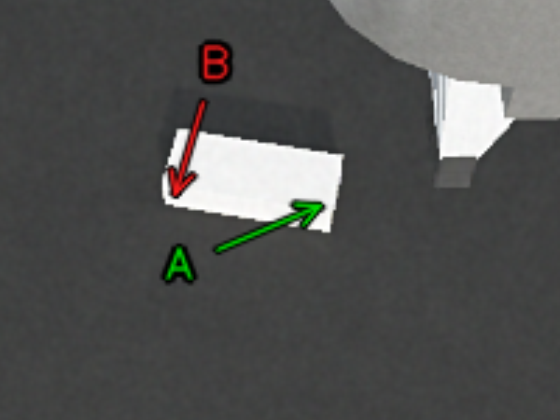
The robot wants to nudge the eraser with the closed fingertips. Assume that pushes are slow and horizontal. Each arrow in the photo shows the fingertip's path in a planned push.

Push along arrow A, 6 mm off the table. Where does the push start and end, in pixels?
From (217, 249) to (319, 206)

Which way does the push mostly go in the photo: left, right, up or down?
right

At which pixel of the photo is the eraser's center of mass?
(253, 179)

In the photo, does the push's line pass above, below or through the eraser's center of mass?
Below it

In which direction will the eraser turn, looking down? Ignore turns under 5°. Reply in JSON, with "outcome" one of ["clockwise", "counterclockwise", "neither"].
{"outcome": "counterclockwise"}
